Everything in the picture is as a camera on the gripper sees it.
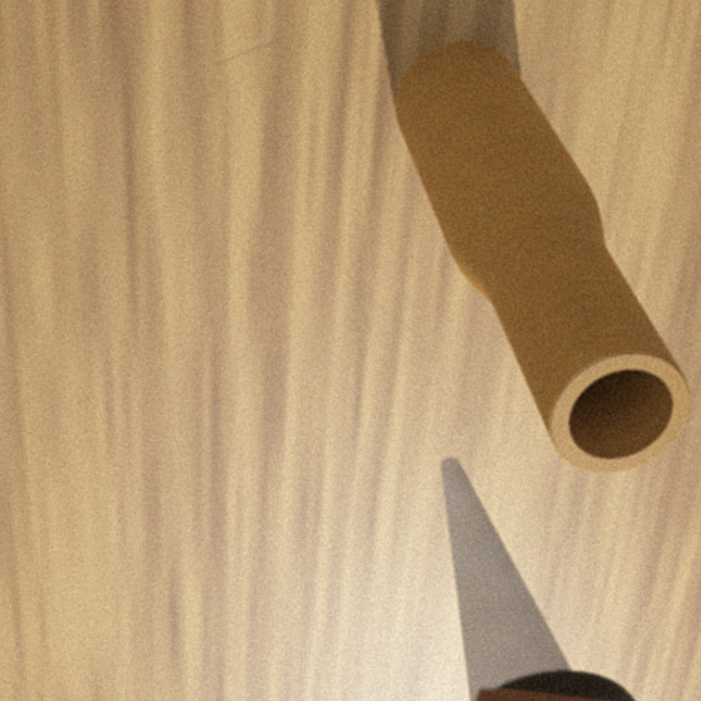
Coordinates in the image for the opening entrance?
(621, 415)
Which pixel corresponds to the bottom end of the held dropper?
(450, 465)
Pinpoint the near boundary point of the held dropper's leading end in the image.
(446, 458)
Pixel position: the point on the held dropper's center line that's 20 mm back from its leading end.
(490, 591)
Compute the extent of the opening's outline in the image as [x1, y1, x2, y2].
[568, 369, 673, 459]
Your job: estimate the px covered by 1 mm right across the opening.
7.0
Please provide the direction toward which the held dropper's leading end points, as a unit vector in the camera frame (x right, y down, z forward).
[-0.24, -0.52, 0.82]
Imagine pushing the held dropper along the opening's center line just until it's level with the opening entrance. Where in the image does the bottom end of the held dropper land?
(393, 288)
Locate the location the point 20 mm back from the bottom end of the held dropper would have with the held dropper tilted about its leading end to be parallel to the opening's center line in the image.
(491, 592)
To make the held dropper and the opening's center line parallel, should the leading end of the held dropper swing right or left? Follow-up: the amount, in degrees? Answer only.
0.0°
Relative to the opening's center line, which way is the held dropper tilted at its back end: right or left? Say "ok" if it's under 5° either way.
ok
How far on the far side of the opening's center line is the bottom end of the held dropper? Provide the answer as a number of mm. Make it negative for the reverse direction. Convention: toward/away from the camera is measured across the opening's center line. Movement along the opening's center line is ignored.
-34
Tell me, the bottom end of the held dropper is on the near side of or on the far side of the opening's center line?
Near side
